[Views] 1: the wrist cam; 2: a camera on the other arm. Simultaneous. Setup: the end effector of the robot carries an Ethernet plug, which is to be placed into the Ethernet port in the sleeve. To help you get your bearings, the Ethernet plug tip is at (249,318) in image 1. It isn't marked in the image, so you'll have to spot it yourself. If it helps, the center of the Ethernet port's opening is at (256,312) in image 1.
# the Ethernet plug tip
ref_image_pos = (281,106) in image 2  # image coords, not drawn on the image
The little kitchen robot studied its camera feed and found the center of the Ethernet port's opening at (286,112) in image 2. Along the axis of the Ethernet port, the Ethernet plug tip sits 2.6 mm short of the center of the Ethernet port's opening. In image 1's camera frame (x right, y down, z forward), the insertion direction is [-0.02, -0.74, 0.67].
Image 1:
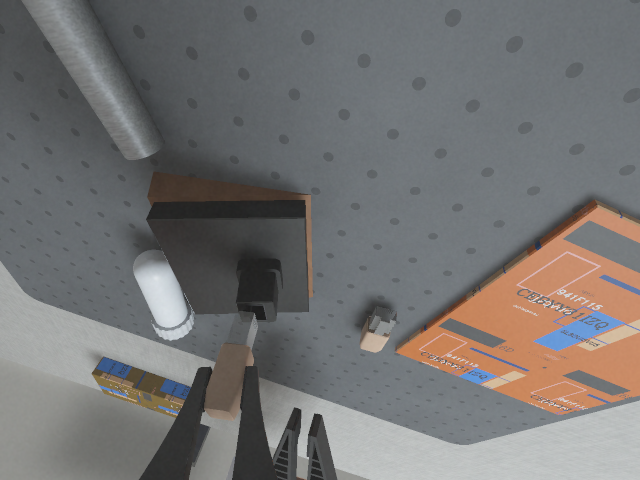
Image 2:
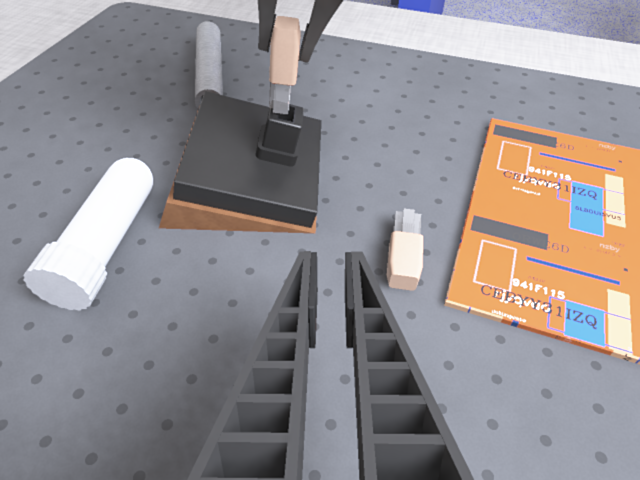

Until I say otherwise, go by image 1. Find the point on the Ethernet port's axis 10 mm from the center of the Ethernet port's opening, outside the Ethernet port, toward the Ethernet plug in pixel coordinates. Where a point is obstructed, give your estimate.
(254,333)
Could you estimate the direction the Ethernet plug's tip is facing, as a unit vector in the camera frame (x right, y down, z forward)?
[0.13, -0.73, 0.67]
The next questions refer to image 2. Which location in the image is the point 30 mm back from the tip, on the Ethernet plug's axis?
(285,43)
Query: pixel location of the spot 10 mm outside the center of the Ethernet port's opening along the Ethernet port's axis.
(291,94)
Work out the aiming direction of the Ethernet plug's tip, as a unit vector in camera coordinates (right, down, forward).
[-0.11, 0.67, 0.74]
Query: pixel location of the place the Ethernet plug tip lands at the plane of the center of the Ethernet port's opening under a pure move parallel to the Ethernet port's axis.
(280,111)
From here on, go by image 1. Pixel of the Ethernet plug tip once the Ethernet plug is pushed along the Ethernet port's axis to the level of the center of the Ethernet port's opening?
(249,313)
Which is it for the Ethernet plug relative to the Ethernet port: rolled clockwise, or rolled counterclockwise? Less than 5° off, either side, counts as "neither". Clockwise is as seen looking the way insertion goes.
neither
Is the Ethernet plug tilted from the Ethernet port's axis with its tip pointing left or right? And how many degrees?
right, 8.7°
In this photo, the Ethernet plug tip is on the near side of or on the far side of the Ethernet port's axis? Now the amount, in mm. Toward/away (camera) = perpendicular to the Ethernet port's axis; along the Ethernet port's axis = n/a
far side, 1 mm
